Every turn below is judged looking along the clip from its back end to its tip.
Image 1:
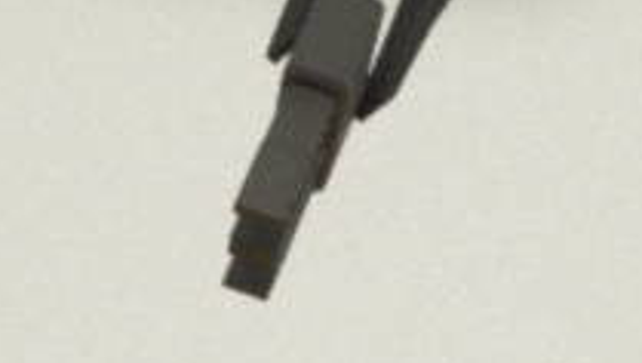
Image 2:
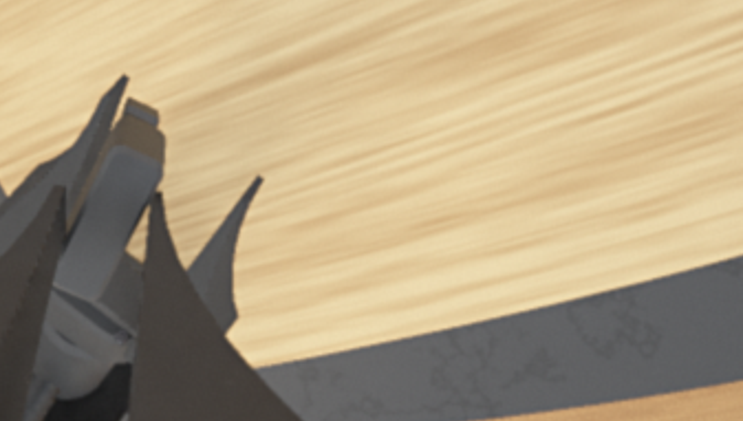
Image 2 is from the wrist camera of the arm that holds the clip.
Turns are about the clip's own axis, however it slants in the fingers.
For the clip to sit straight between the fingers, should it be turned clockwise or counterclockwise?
counterclockwise
